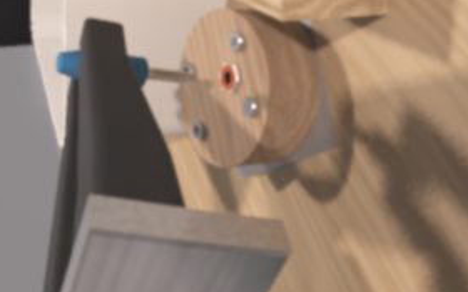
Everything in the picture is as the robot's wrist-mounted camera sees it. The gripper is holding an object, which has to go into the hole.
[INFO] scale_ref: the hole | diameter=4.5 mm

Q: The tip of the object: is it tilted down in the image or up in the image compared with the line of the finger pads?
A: Down
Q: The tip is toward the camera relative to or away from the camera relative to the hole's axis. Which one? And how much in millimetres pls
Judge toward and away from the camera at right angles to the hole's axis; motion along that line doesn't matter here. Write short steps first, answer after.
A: Tip at [193, 78], hole at [227, 77]
Gap along the axis ≈ 13.0 mm
Pushed straight in, it lands at [228, 77]
Its miss has a component of 0.2 px toward the camera
Scale that way ≈ 1.77 px/mm
Offset = 0.2 / 1.77 = 0.1 mm
Answer: Toward, 0.1 mm
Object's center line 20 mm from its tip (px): [135, 71]
